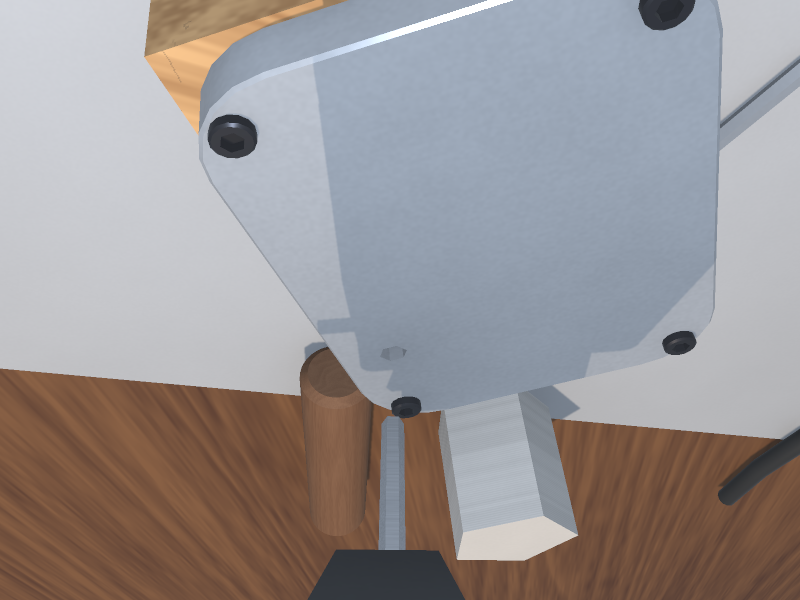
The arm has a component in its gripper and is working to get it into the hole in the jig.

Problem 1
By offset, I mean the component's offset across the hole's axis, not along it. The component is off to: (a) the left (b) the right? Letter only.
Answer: a
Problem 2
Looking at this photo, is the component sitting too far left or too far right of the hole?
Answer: It's sitting too far left.
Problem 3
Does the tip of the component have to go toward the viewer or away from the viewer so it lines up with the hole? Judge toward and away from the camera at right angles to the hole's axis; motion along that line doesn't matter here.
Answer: toward
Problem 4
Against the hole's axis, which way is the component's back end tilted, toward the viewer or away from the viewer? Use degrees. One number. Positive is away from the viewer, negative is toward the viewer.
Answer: -23
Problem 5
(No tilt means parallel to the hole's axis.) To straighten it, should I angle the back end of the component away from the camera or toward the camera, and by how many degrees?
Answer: Away from the camera, 23 degrees
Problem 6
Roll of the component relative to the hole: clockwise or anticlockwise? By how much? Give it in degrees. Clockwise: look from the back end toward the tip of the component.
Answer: 19° clockwise
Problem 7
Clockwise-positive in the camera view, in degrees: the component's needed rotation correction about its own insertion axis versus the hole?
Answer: -19°
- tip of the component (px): (392, 423)
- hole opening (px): (393, 353)
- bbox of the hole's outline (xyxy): [380, 346, 406, 360]
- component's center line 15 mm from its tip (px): (392, 494)
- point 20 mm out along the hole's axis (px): (408, 482)
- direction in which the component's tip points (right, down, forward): [0.00, -0.52, 0.85]
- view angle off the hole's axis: 58°
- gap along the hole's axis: 6.0 mm
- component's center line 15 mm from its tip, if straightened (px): (403, 518)
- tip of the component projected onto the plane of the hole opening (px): (389, 388)
